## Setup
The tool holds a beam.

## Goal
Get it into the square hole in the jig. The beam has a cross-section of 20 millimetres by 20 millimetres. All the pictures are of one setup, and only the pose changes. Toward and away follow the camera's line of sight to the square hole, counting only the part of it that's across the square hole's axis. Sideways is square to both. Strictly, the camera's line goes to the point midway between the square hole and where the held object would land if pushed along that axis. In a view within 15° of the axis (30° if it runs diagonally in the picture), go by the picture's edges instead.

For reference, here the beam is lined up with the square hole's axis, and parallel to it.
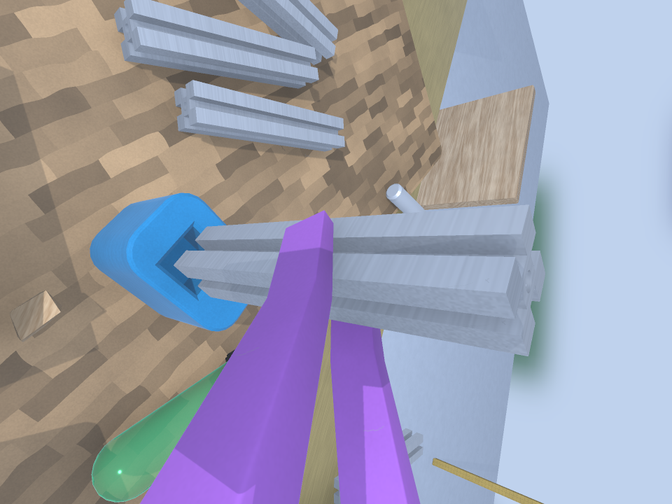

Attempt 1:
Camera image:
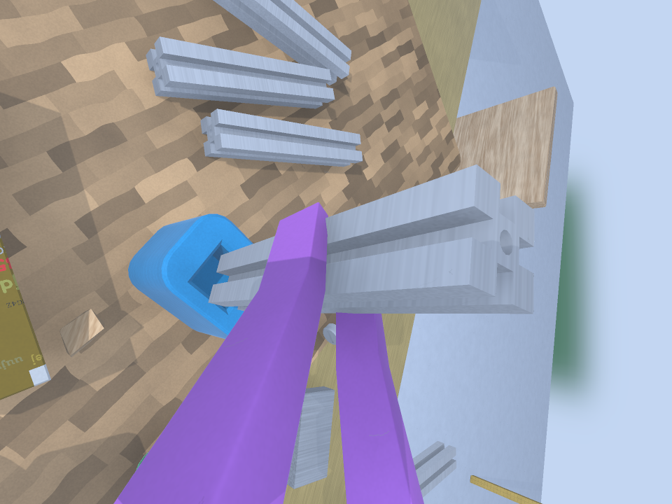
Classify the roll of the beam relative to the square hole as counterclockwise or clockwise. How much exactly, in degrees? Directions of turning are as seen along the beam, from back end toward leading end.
counterclockwise, 23 deg

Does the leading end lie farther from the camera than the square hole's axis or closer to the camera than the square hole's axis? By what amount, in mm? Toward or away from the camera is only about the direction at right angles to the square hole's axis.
farther, 0.4 mm

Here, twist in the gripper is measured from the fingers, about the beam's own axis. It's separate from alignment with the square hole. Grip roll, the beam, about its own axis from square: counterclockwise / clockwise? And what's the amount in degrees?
counterclockwise, 23 deg

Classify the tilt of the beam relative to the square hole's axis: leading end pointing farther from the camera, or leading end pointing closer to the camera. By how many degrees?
farther, 7 deg

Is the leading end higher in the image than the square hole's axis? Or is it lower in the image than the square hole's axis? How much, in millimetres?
lower, 3.0 mm
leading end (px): (237, 284)
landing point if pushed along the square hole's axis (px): (226, 284)
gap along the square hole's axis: 9.8 mm

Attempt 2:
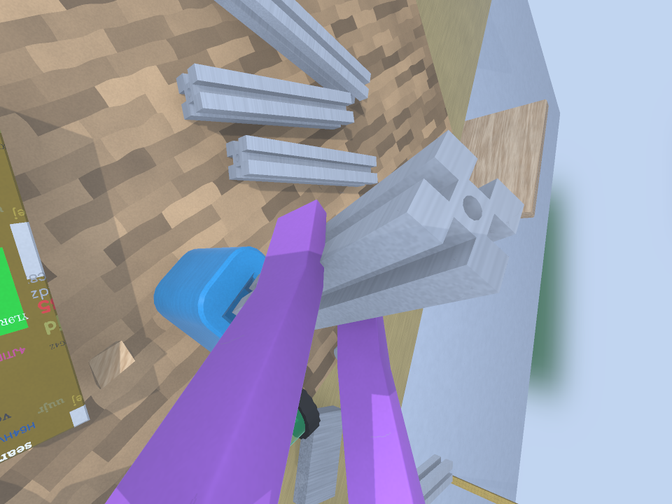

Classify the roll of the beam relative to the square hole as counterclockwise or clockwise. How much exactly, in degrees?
counterclockwise, 1 deg

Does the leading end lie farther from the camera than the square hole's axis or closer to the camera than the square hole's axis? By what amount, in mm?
farther, 0.5 mm

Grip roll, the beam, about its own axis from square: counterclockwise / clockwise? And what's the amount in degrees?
0 deg

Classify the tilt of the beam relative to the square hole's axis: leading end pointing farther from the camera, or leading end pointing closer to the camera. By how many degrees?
farther, 21 deg

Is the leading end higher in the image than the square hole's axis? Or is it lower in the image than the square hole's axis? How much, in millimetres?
higher, 2.1 mm
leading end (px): (264, 306)
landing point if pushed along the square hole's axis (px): (258, 305)
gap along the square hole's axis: 4.5 mm

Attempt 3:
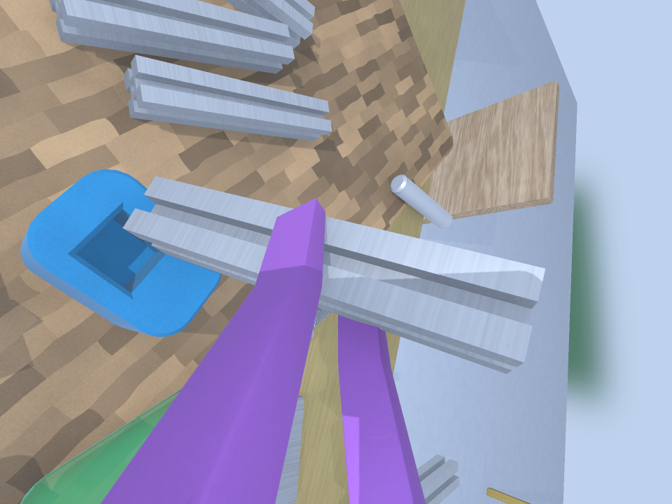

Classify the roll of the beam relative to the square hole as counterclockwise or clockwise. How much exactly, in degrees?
counterclockwise, 14 deg

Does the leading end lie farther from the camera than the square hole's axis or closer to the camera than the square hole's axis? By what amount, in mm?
farther, 12.4 mm

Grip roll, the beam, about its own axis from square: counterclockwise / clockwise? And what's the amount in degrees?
counterclockwise, 14 deg

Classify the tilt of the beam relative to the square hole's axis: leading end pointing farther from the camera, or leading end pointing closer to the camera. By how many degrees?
closer, 14 deg

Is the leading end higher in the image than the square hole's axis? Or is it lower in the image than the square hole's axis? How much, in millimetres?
higher, 6.5 mm
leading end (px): (160, 216)
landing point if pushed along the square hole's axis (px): (153, 220)

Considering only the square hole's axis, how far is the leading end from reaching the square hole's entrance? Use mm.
Hard to tell when looking along the axis: about 0 to 14 mm. A side view would settle it.
